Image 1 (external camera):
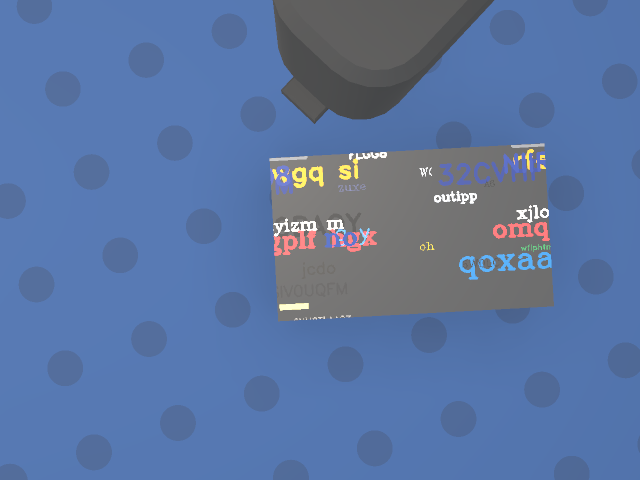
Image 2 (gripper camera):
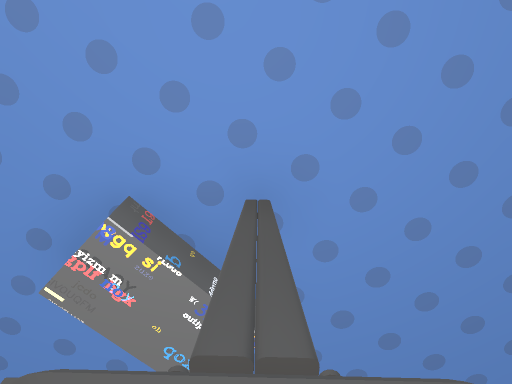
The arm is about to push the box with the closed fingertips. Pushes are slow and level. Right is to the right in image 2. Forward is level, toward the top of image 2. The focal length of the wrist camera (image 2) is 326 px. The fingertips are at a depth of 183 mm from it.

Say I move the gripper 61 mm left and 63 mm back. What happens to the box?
It slides along with almost no turn.
